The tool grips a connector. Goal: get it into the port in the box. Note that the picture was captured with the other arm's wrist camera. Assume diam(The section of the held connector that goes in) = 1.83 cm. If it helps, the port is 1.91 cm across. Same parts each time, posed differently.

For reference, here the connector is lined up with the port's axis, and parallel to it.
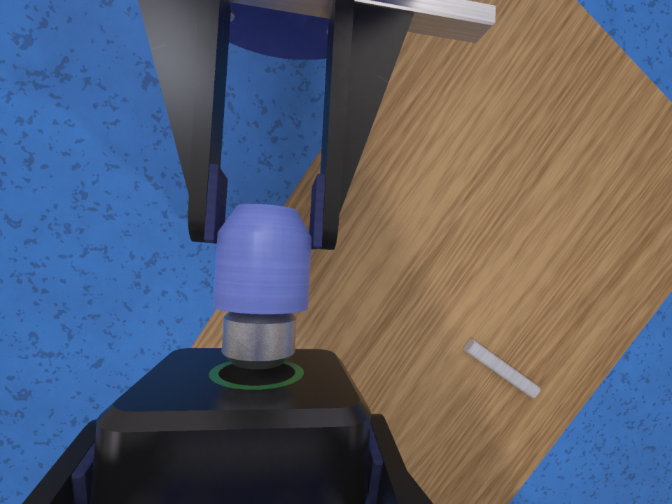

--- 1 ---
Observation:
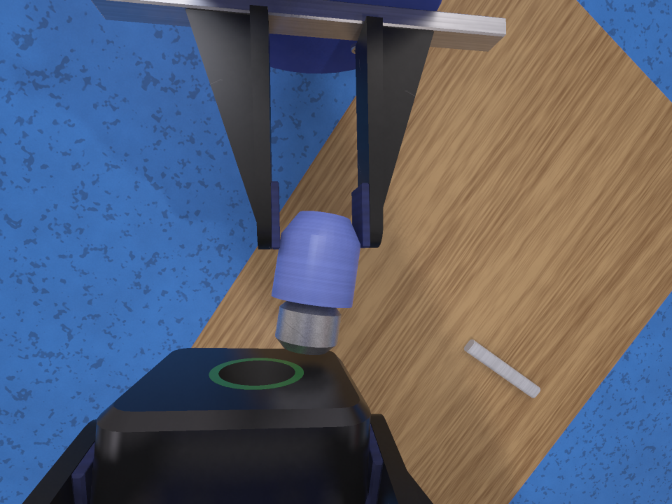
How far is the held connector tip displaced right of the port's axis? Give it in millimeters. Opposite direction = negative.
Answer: 12.4
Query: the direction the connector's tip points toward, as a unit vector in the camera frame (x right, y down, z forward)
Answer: [-0.14, 0.99, -0.07]

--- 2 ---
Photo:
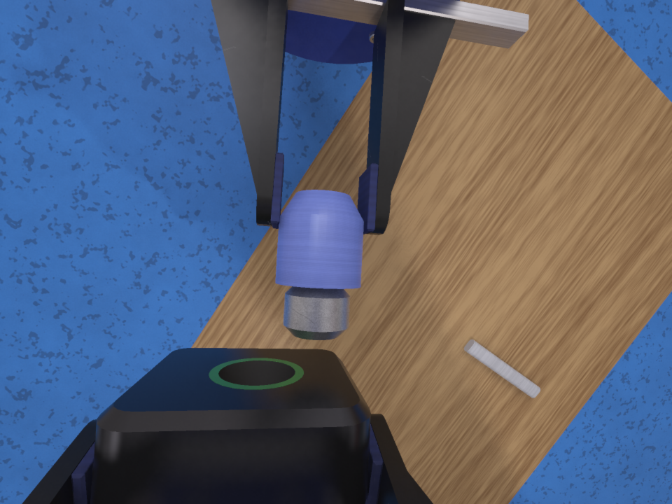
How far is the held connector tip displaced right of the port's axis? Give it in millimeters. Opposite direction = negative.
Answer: 14.7
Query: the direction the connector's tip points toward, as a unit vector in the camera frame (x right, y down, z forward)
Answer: [-0.05, 1.00, -0.04]

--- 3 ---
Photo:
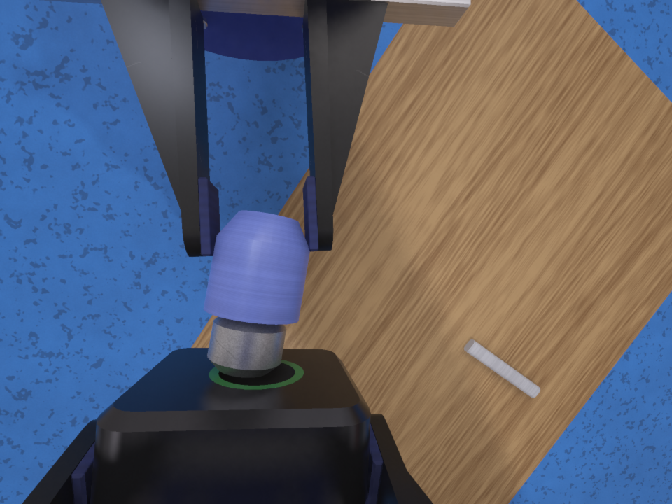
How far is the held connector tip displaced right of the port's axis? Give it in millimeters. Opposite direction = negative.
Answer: -3.7
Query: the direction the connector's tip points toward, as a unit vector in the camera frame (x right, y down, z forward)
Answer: [-0.16, 0.99, -0.06]

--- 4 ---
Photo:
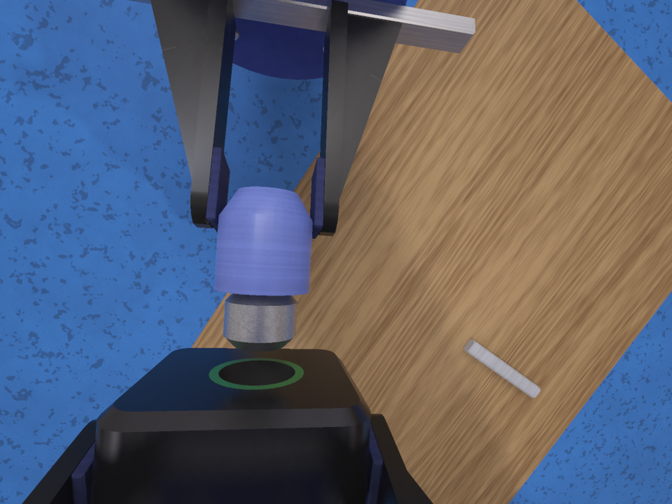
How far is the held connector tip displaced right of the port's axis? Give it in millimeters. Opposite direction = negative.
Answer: 0.0
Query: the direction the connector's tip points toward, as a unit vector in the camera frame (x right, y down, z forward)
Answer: [-0.05, 1.00, -0.04]

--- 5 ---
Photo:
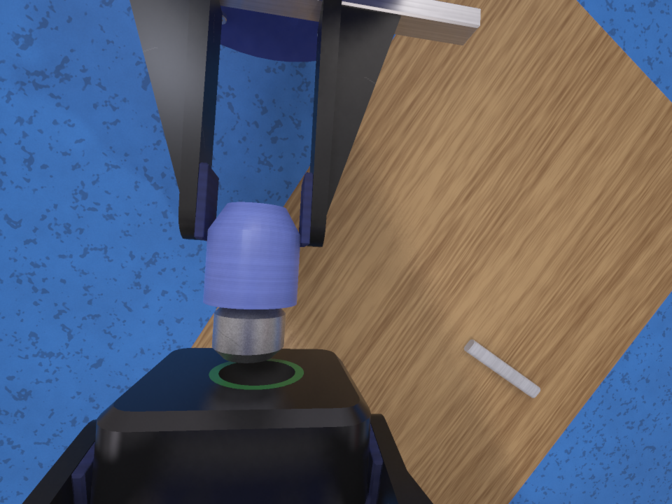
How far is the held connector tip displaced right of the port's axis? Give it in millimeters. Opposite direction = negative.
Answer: -2.7
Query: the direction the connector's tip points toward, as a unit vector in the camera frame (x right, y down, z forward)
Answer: [-0.05, 1.00, -0.03]

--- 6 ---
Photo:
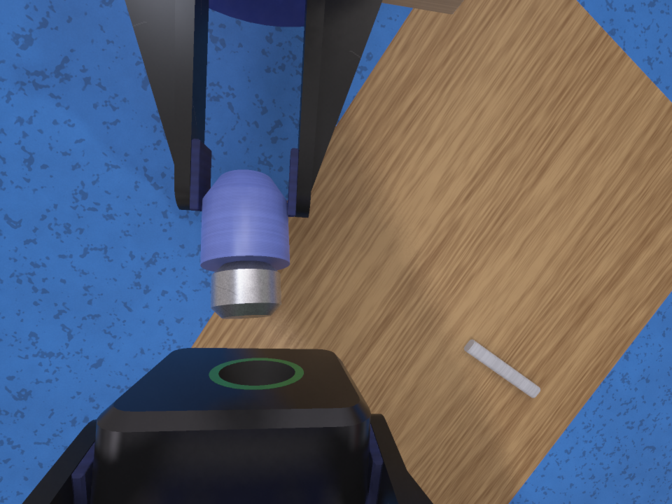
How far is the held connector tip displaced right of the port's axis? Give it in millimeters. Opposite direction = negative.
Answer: -3.6
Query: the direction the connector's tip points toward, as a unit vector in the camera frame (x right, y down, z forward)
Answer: [0.07, 0.97, -0.25]

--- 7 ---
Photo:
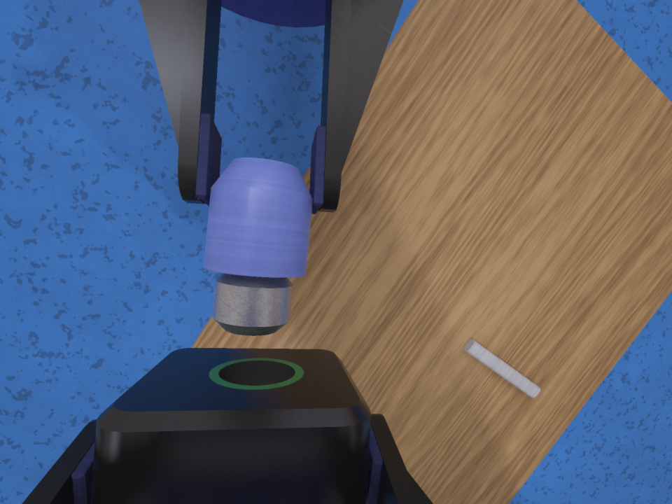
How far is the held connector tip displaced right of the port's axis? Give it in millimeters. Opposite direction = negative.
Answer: -2.2
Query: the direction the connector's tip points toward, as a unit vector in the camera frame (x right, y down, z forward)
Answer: [-0.10, 1.00, 0.02]
